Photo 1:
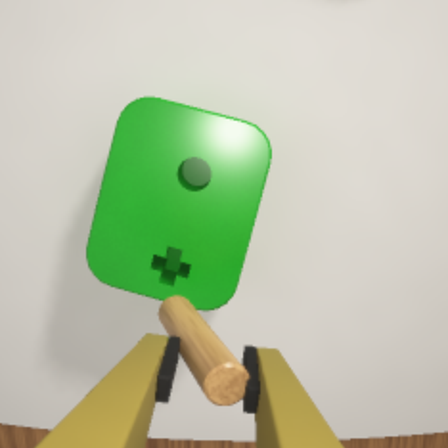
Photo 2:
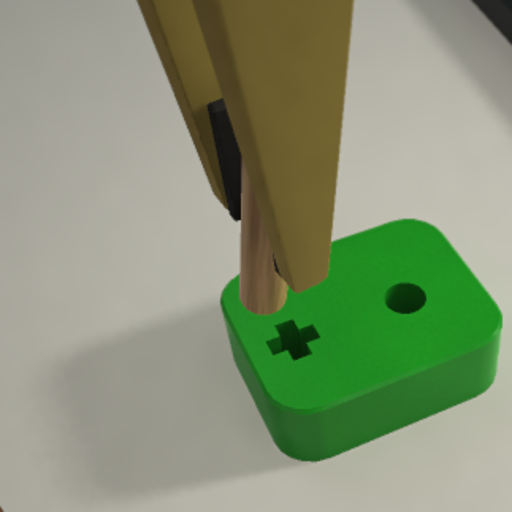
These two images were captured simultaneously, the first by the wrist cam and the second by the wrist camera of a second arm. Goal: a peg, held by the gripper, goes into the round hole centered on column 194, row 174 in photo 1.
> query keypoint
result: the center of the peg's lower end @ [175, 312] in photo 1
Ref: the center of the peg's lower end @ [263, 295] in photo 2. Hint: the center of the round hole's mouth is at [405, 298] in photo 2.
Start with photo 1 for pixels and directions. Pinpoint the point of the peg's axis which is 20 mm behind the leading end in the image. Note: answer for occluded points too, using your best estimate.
[195, 340]

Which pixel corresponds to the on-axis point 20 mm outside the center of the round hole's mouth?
[189, 180]

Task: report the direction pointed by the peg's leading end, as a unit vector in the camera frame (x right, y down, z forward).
[-0.32, -0.03, 0.95]

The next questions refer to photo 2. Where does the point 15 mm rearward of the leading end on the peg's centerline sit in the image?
[265, 254]

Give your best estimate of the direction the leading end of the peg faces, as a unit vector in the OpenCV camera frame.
[-0.19, 0.41, 0.89]

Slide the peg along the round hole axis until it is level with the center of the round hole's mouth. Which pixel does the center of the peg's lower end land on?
[275, 364]

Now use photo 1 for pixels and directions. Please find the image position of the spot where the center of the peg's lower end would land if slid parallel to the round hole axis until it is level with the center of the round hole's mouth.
[182, 290]

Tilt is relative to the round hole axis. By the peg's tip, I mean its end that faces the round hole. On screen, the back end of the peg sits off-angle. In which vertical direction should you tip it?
Up

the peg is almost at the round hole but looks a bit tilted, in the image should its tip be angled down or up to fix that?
its tip should be angled down.

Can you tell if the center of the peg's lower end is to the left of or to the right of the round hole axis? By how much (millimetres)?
3.6 mm left

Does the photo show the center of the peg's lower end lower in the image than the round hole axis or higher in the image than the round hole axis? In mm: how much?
32.1 mm lower

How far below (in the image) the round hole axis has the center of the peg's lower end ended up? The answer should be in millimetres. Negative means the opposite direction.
32.1

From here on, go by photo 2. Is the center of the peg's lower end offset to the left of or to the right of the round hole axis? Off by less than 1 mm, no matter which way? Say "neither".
left

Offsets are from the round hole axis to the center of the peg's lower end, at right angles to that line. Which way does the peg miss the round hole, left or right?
left
